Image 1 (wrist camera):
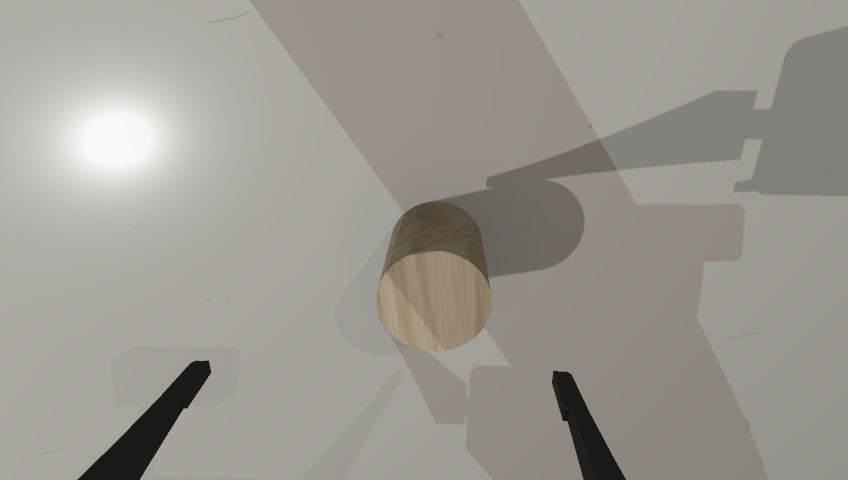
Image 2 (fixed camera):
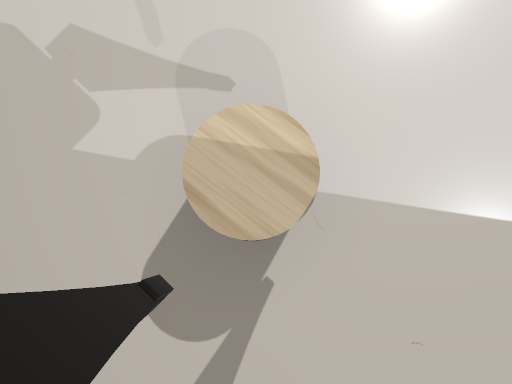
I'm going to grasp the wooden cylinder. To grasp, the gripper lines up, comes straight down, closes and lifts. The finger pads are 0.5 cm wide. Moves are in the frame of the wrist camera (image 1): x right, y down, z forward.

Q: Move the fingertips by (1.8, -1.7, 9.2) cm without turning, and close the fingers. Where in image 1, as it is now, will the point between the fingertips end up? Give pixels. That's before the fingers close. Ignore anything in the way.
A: (431, 290)

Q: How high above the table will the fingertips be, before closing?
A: 3.3 cm

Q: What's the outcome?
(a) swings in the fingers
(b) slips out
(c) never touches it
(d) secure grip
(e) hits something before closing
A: d

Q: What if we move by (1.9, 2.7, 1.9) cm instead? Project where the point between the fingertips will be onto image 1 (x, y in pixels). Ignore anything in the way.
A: (436, 433)

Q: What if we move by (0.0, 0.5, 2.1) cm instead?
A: (384, 368)

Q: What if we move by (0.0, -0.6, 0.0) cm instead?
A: (378, 353)

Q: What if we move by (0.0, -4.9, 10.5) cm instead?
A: (397, 225)

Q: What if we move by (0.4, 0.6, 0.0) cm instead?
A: (391, 391)

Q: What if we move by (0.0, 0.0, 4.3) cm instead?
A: (388, 343)

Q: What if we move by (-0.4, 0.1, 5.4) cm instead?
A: (380, 340)

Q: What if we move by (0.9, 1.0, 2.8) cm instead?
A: (411, 378)
